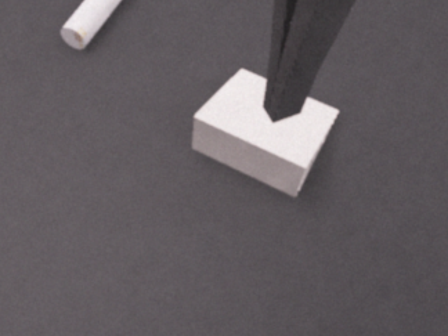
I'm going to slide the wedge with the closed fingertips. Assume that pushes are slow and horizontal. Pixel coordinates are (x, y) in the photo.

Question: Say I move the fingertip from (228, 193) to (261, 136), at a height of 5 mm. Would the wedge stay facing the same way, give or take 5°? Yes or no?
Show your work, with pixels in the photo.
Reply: In the photo, it goes mostly up.
The center of mass is at (262, 131). Projected to the push's height, it's at (261, 136).
The push's line passes through the center of mass.
Pushing up, through the center of mass, slides it with almost no turn.
Answer: Yes
